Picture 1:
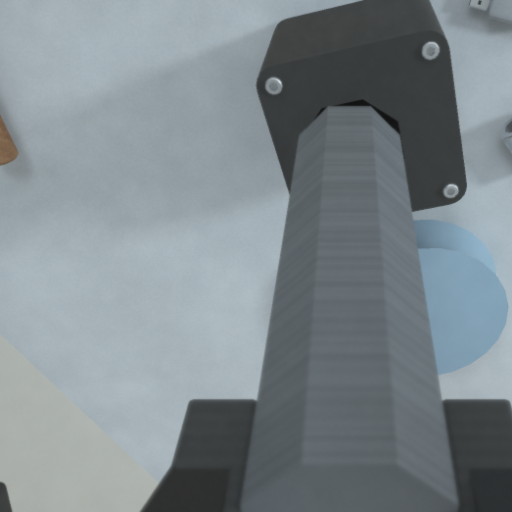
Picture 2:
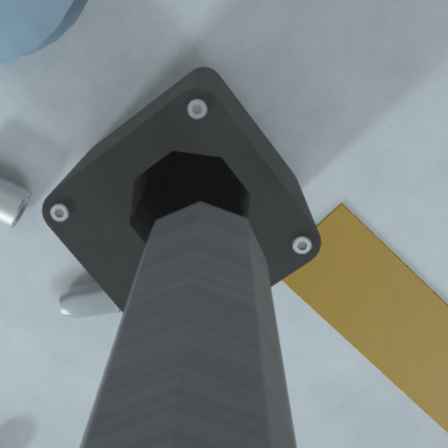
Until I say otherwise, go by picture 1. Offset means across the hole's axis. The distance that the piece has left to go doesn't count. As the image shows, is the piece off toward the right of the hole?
No

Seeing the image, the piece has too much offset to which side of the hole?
The left

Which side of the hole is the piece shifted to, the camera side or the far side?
The camera side, 7.5 mm.
